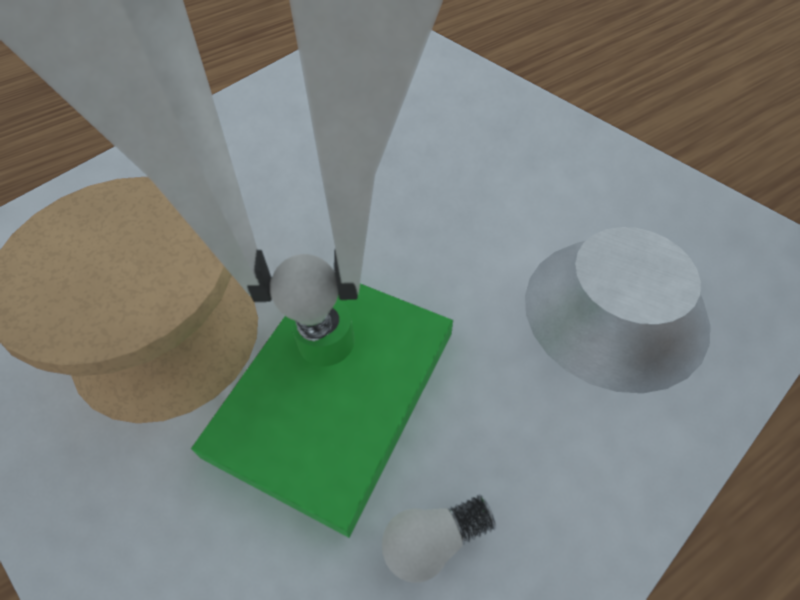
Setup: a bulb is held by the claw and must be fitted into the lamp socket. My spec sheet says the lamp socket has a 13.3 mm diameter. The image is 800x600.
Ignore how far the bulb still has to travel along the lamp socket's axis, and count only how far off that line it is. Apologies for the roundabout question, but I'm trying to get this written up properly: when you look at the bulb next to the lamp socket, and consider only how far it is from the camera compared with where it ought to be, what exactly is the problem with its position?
It's too close to the camera
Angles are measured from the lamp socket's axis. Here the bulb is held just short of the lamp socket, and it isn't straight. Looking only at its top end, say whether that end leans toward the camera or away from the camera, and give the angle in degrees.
Toward the camera, 3.2°
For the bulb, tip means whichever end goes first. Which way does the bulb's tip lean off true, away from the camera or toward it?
Away
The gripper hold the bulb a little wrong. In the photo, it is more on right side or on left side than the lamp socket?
Left side
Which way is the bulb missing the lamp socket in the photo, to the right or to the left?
It's missing it to the left.
